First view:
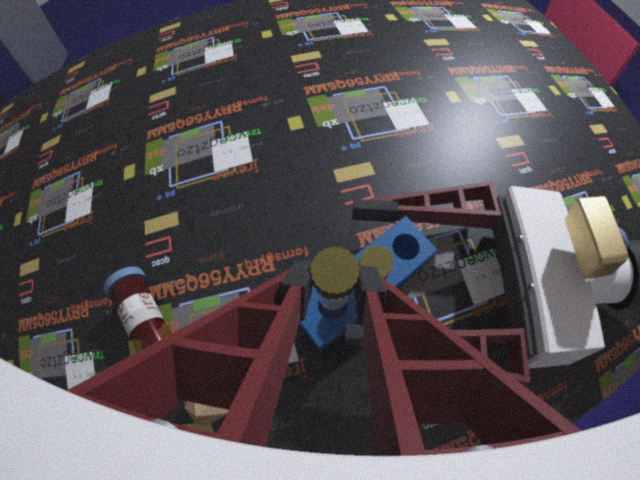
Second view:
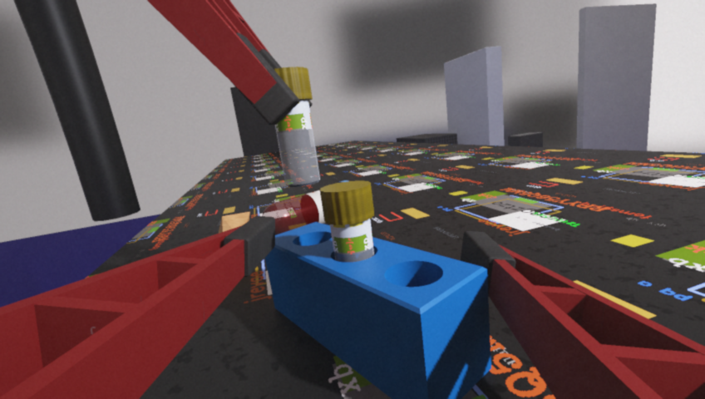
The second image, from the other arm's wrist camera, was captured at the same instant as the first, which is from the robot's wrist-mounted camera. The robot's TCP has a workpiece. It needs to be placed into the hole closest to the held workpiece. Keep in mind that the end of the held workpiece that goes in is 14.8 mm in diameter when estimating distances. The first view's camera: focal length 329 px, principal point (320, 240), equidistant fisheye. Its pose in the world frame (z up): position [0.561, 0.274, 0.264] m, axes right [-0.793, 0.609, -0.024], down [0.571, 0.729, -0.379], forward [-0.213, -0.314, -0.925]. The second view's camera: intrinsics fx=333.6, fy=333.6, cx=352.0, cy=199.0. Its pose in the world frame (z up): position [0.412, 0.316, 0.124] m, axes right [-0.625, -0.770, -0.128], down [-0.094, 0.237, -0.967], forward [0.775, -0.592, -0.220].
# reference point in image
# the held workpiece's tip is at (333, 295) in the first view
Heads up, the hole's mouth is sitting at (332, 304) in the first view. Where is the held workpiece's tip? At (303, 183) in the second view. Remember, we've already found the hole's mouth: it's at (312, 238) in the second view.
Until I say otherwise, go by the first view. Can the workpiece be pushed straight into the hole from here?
Yes. It's lined up and straight, so guide it straight in.
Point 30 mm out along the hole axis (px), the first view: (333, 292)
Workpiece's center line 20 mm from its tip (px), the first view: (333, 286)
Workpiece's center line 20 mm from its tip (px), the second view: (295, 136)
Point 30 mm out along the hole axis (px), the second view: (301, 171)
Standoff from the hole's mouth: 2.5 cm
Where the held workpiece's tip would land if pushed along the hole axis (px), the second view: (312, 238)
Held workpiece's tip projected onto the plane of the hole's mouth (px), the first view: (332, 305)
